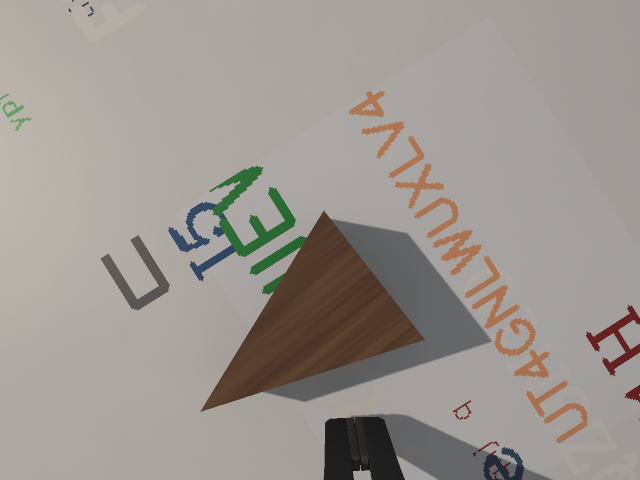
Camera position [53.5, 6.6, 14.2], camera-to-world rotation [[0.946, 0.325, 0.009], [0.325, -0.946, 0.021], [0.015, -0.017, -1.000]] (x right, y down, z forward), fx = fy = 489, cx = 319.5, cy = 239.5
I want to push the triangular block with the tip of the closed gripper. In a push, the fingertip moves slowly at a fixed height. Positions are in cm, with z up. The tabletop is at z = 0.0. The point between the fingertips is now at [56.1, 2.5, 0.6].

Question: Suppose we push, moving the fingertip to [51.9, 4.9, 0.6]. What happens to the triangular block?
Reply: It slides, and turns clockwise by about 50° (seen from above).

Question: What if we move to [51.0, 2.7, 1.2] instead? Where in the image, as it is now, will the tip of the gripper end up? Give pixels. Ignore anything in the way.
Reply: [175, 358]
